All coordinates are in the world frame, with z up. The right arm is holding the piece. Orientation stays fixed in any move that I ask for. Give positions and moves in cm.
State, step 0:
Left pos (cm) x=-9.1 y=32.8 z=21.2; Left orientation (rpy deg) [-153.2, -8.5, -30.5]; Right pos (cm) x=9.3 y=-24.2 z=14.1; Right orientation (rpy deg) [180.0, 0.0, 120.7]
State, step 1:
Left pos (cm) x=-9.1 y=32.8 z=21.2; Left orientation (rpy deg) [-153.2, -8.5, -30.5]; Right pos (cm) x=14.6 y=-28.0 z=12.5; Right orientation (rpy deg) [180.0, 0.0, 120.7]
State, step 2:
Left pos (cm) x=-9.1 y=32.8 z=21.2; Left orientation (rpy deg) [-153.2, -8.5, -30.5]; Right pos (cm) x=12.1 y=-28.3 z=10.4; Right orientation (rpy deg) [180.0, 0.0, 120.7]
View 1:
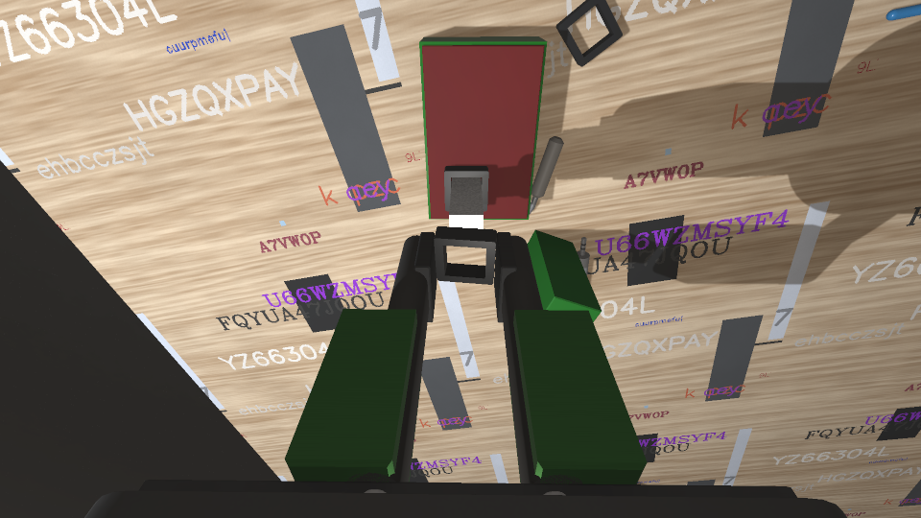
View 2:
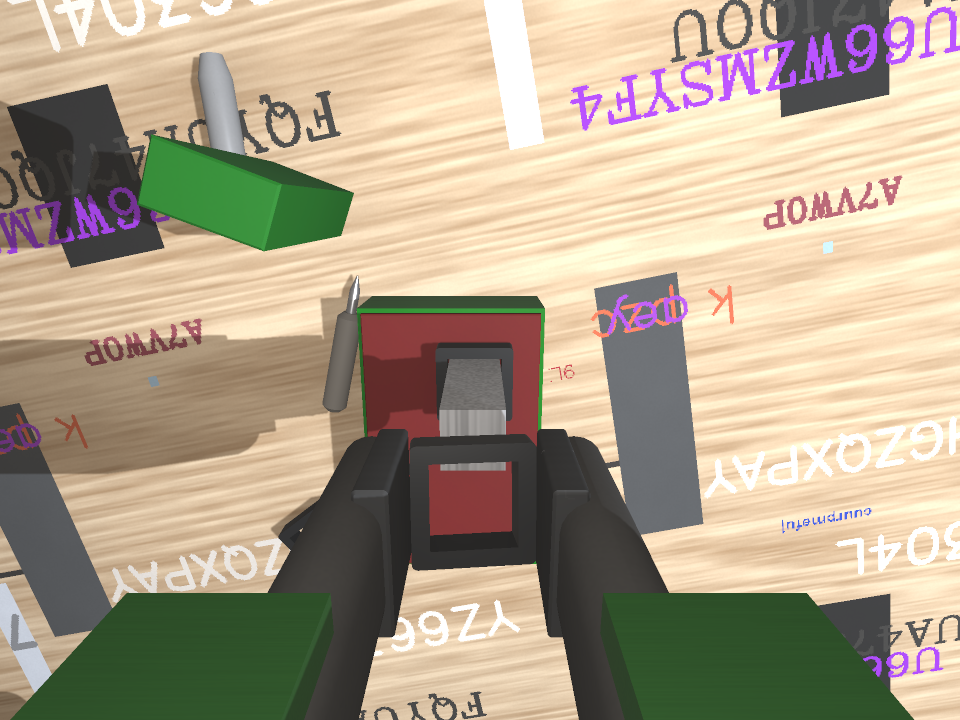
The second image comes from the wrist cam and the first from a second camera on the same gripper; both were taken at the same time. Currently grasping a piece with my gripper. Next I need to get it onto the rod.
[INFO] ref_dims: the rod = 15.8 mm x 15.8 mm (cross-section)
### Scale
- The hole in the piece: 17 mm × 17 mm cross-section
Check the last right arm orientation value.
[180.0, 0.0, 120.7]
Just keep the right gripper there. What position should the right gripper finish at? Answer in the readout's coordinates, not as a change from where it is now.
x=12.1 y=-28.3 z=10.4
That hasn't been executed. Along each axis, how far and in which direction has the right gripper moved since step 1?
x=-2.5 y=-0.3 z=-2.1
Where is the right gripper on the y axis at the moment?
-28.3 cm
